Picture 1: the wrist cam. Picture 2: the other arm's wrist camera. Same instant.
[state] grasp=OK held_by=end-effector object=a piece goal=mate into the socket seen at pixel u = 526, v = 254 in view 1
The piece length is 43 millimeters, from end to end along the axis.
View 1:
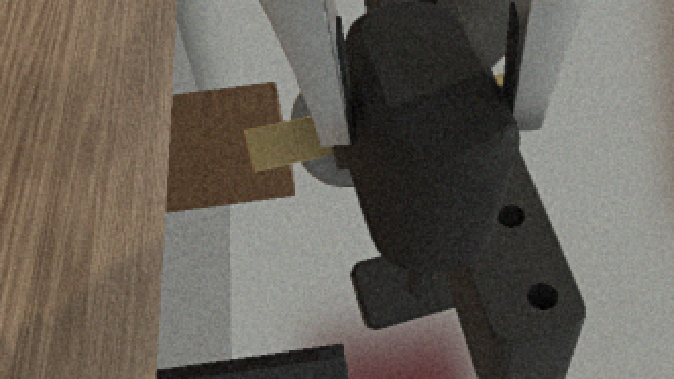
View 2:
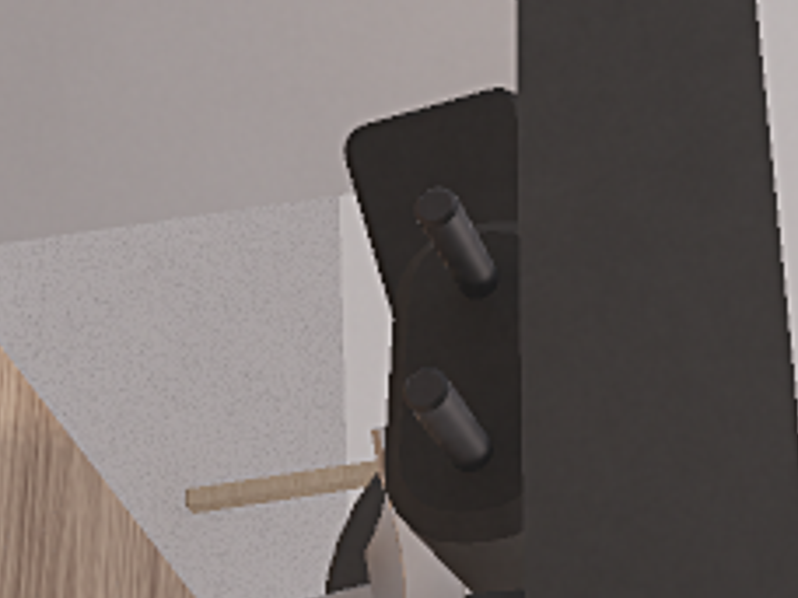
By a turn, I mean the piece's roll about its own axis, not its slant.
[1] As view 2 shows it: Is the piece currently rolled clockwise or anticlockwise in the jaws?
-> clockwise
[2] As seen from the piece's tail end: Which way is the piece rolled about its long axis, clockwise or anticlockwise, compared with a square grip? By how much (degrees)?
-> anticlockwise, 14°
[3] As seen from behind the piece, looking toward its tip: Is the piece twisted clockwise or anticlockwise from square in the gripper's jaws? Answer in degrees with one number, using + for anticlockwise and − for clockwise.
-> 14
